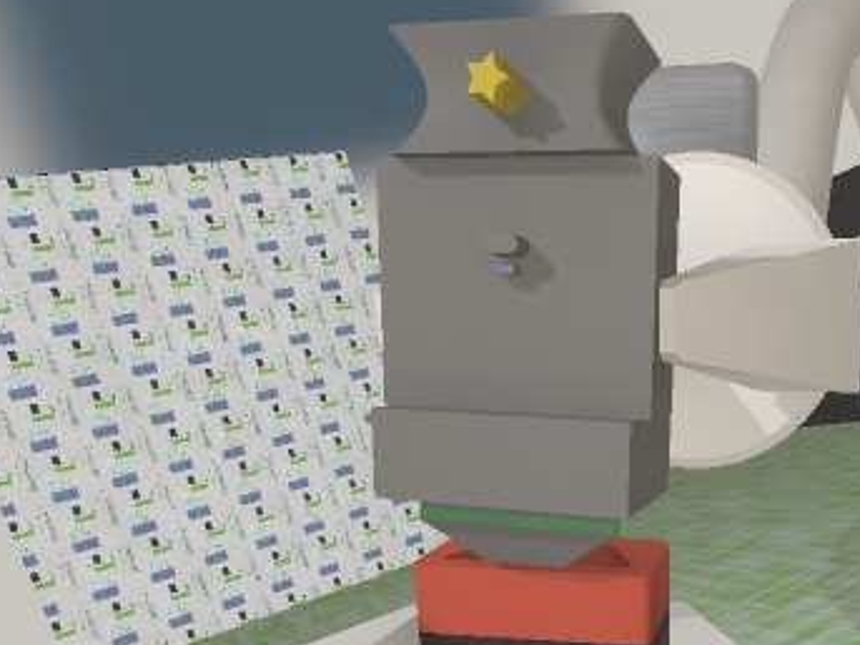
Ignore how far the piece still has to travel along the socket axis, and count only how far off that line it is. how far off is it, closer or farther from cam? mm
closer, 9.7 mm

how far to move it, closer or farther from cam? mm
farther, 9.7 mm

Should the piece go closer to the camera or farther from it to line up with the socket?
Farther

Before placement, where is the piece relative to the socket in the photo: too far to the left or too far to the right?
It's too far to the left.

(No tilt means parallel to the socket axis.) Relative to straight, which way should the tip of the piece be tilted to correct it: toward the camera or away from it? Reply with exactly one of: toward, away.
away

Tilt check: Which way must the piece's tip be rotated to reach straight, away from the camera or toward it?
The tip must be rotated 2° away from the camera.

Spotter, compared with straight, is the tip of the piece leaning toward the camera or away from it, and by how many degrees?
Toward the camera, 2°

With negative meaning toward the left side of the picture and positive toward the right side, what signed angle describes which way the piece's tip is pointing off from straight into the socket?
-3°

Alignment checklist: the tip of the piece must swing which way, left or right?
right

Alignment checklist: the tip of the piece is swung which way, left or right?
left
